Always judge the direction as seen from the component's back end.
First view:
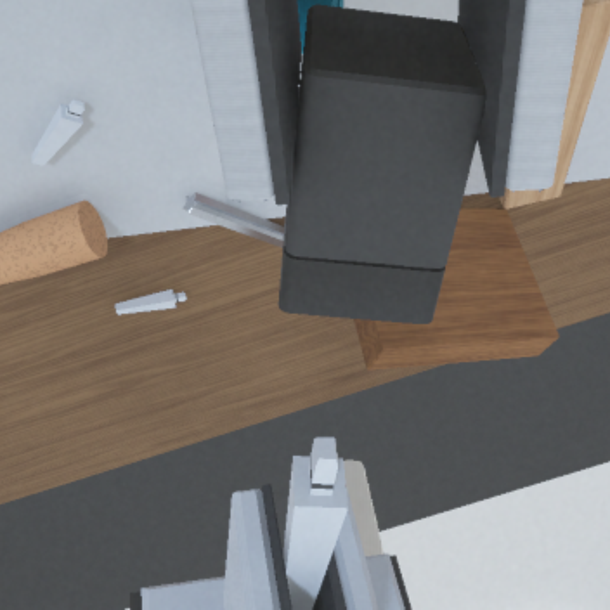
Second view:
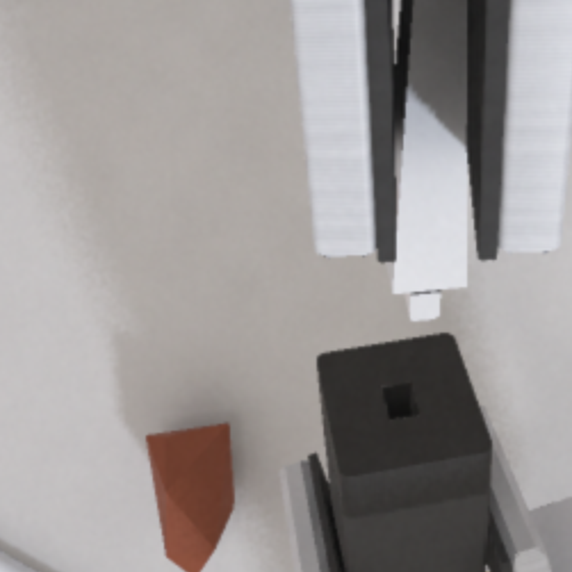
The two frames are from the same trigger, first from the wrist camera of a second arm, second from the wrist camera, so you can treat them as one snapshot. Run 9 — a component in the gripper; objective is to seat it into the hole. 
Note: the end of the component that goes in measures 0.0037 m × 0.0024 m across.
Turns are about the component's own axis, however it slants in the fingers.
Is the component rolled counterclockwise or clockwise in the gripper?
counterclockwise

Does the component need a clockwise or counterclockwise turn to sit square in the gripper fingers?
clockwise
